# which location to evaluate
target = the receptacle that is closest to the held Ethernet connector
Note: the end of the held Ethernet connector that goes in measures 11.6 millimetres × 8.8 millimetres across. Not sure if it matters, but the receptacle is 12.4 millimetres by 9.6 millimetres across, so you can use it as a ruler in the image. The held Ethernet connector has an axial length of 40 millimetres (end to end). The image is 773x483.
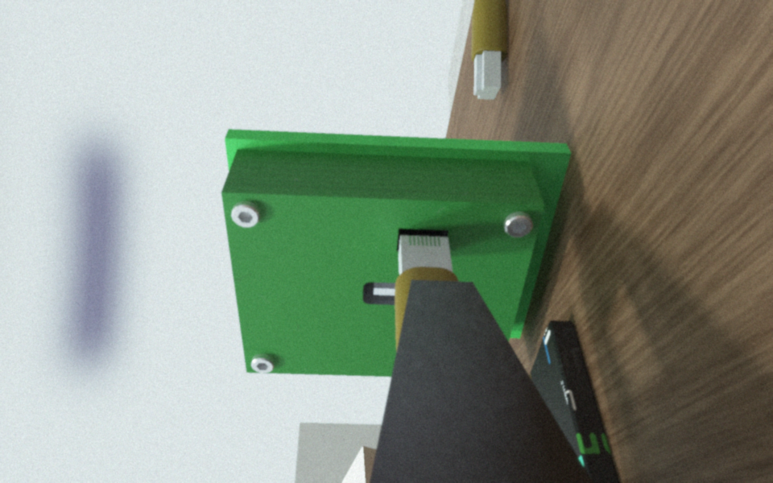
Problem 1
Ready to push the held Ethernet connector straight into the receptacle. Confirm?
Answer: Yes. It's lined up and straight, so guide it straight in.
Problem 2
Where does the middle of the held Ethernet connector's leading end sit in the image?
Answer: x=422, y=246
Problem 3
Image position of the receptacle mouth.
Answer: x=422, y=240
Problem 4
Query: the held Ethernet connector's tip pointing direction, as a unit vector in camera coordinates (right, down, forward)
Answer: [-0.01, -0.63, 0.78]
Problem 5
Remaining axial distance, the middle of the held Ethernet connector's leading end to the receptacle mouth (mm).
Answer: 2 mm
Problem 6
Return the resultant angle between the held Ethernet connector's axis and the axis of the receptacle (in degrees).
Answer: 0.1
